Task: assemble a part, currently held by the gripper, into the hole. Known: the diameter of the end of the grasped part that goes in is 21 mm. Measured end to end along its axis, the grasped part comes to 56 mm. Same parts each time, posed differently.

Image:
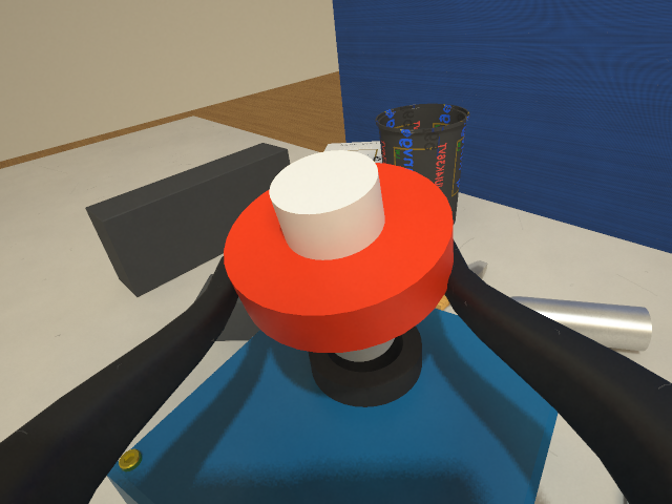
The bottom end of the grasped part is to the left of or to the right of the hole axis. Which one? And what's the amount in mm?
0 mm
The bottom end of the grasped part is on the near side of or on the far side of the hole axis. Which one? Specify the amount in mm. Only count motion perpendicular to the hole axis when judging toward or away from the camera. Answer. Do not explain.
1 mm to the near side
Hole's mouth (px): (364, 342)
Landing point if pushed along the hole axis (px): (362, 343)
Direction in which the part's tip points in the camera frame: [0.19, 0.72, 0.67]

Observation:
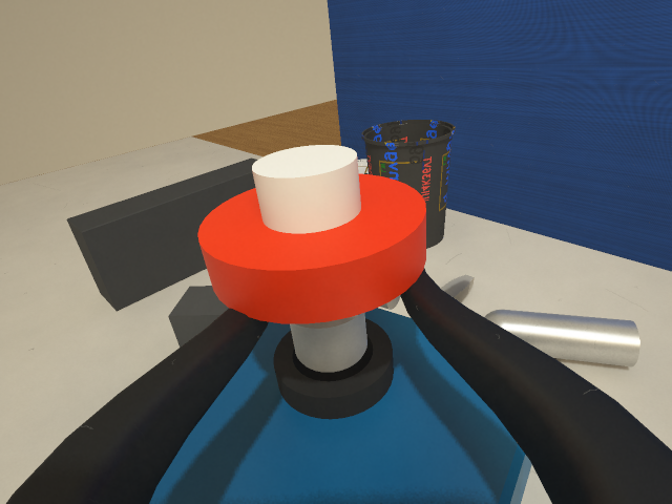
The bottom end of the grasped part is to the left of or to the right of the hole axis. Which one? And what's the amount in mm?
0 mm
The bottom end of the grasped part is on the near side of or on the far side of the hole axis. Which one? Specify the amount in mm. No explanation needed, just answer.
1 mm to the near side
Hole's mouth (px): (332, 350)
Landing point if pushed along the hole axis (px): (332, 353)
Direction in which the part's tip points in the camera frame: [0.10, 0.87, 0.48]

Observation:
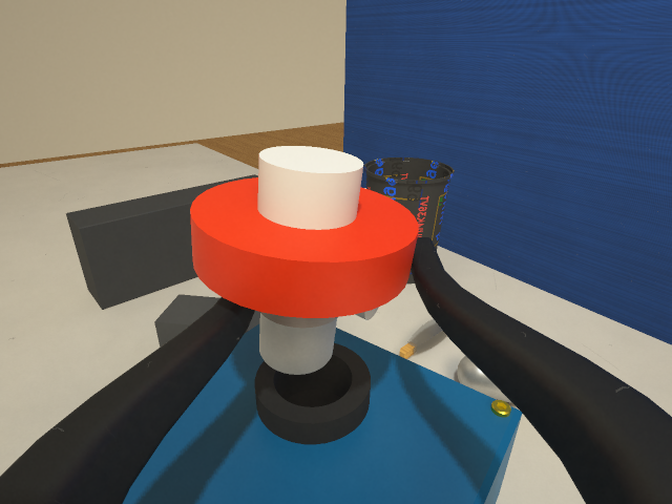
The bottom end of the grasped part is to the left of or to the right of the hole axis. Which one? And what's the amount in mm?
5 mm left
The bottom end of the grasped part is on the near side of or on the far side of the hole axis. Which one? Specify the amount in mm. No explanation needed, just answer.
2 mm to the near side
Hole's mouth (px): (313, 376)
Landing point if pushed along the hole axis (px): (297, 382)
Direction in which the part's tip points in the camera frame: [-0.11, 0.89, 0.44]

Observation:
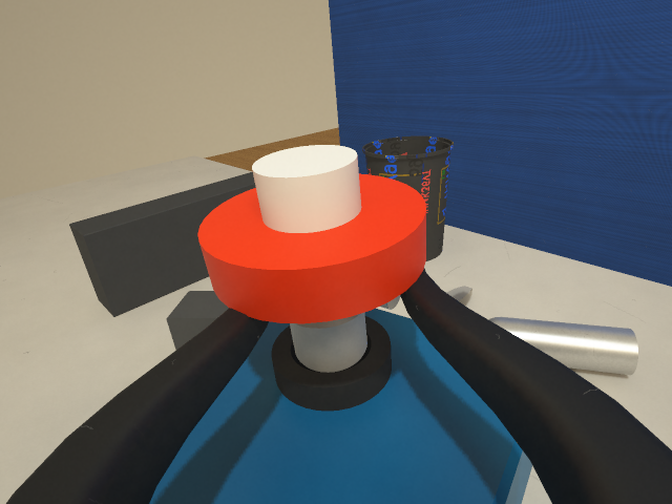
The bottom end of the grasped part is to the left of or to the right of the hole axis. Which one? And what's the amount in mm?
0 mm
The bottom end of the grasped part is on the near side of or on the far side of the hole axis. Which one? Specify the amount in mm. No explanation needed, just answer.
2 mm to the near side
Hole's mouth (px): (330, 344)
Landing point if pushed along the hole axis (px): (331, 349)
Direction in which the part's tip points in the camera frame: [0.10, 0.87, 0.48]

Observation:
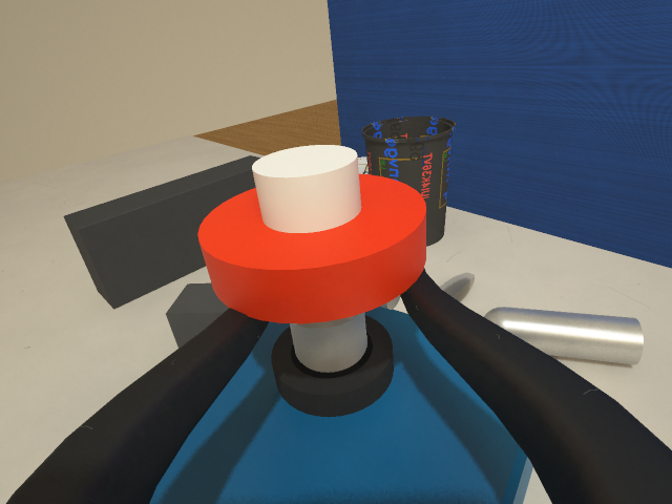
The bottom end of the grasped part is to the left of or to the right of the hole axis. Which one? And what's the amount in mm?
0 mm
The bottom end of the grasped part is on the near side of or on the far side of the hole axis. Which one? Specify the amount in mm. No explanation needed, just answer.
0 mm
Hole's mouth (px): (331, 347)
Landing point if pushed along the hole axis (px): (331, 347)
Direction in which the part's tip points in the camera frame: [0.10, 0.87, 0.48]

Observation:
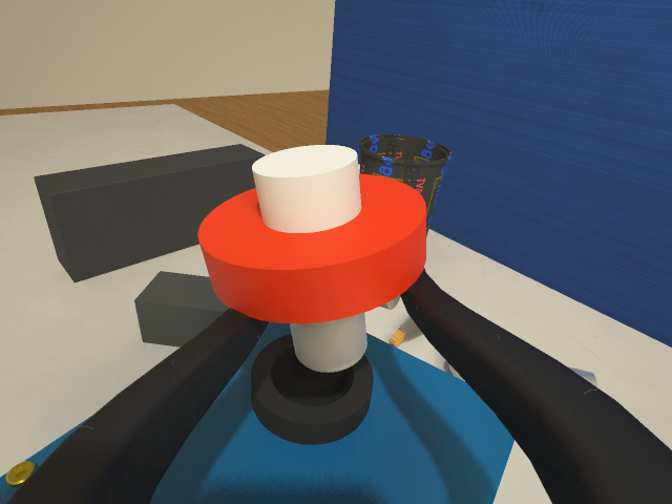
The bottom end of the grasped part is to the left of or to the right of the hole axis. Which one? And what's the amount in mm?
5 mm right
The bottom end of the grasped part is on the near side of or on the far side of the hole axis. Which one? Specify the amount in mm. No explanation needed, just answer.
4 mm to the far side
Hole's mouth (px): (312, 372)
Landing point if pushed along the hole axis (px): (329, 362)
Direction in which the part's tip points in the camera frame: [0.10, 0.87, 0.48]

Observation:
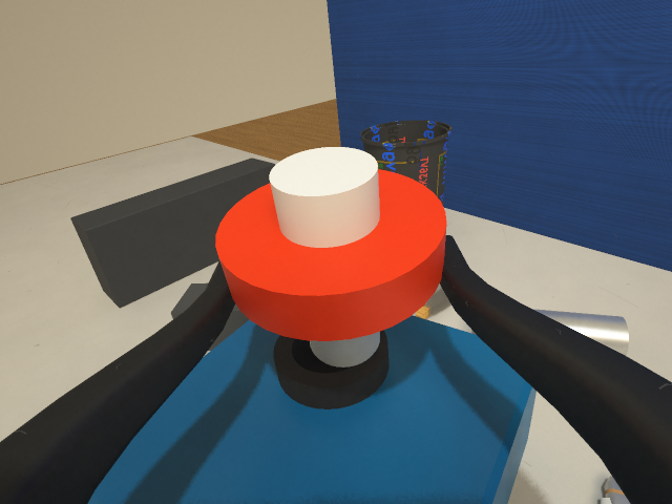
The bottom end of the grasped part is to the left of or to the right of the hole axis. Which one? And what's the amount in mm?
5 mm right
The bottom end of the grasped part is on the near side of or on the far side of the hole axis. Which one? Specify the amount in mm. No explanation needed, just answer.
3 mm to the near side
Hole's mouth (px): (330, 344)
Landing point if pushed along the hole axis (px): (346, 348)
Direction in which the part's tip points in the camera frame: [0.10, 0.80, 0.60]

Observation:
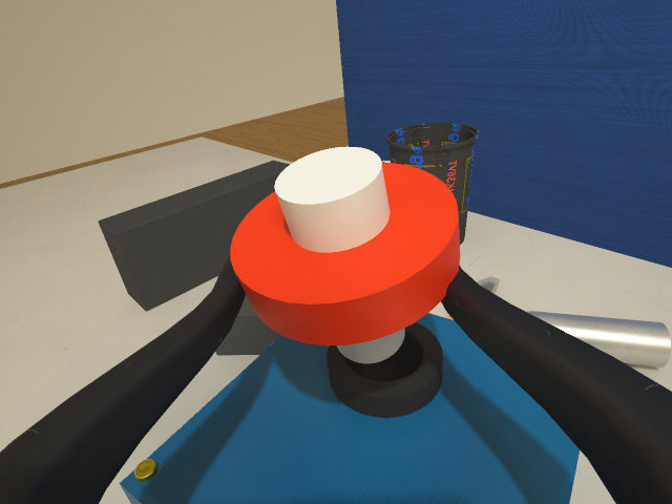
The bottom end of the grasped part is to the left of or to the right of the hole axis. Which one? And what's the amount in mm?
4 mm left
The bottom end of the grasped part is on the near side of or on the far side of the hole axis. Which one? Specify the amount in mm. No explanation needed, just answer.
0 mm
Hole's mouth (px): (383, 351)
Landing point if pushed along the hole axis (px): (371, 352)
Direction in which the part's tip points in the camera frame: [0.22, 0.76, 0.61]
